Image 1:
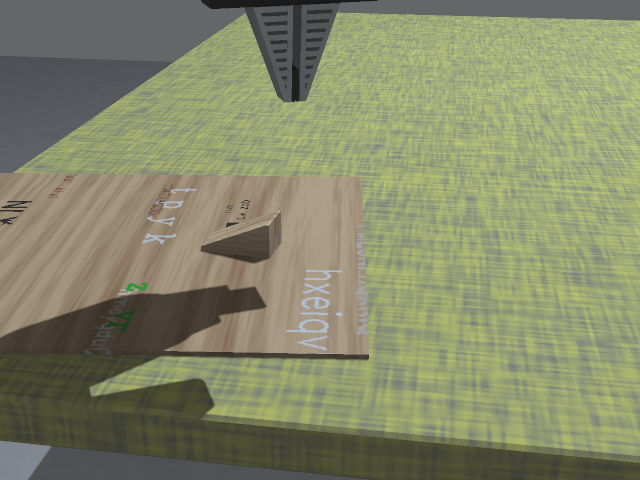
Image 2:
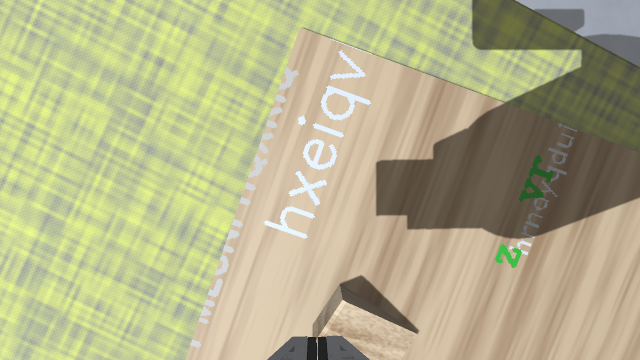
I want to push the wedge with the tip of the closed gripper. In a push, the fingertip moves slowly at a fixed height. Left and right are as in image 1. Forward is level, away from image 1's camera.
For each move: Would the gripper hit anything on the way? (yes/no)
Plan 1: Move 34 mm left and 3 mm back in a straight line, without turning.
no
